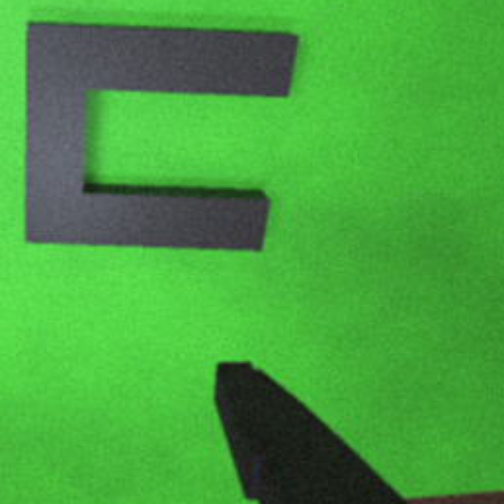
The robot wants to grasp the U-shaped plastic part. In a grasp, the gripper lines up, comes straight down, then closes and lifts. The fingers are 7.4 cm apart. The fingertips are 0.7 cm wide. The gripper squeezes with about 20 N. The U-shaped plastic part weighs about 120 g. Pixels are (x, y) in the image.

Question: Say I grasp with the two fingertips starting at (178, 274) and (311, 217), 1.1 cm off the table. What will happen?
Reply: It slips out as the fingers close.
